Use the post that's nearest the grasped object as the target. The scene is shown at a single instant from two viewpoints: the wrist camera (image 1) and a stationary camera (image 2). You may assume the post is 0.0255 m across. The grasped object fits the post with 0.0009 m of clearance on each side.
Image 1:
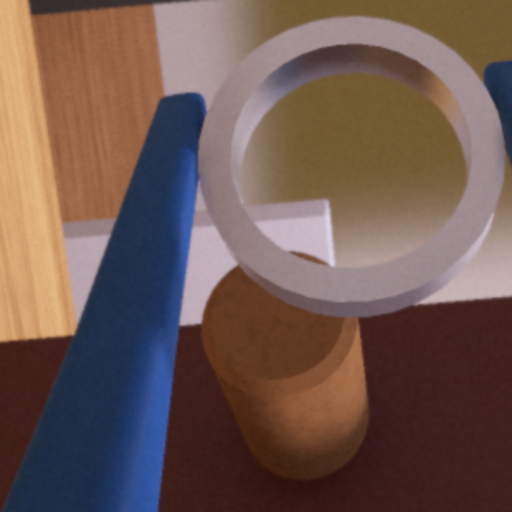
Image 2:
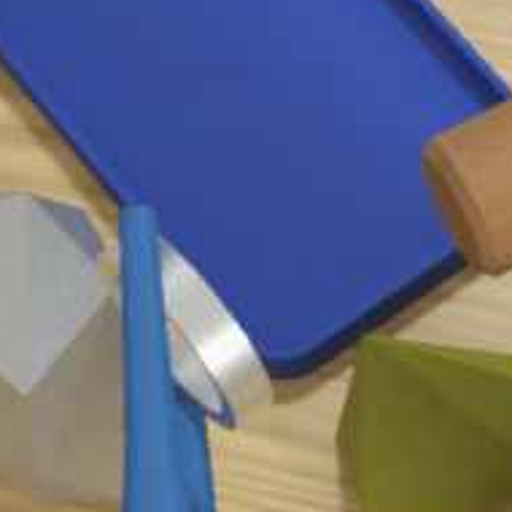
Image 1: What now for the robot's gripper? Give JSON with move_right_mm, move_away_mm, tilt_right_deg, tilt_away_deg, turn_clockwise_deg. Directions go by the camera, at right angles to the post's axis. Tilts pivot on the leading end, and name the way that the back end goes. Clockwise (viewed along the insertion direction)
{"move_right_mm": -13.8, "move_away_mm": 5.6, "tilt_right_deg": 1, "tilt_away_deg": 12, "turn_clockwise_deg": 0}
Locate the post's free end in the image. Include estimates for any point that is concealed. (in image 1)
(277, 315)
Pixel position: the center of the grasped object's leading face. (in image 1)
(353, 173)
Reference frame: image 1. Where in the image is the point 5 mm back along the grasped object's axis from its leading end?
(351, 158)
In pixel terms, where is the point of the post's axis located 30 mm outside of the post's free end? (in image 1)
(251, 220)
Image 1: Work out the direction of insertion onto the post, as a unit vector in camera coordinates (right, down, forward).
[0.06, 0.59, 0.80]
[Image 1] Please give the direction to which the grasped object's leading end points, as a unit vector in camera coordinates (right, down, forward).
[0.04, 0.41, 0.91]
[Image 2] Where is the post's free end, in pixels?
(452, 214)
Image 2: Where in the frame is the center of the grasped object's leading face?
(204, 314)
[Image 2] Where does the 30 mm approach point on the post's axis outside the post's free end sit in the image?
(290, 295)
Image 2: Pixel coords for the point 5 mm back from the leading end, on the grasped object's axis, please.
(179, 333)
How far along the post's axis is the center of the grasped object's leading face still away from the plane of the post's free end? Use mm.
45.4 mm
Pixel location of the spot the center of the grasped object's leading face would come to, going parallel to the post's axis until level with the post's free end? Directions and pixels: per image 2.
(456, 188)
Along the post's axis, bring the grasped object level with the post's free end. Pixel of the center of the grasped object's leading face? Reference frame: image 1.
(368, 329)
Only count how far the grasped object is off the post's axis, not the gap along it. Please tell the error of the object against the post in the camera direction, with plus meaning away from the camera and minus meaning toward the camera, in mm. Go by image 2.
-14.5 mm
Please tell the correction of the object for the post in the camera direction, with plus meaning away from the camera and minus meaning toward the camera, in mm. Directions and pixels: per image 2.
+14.5 mm
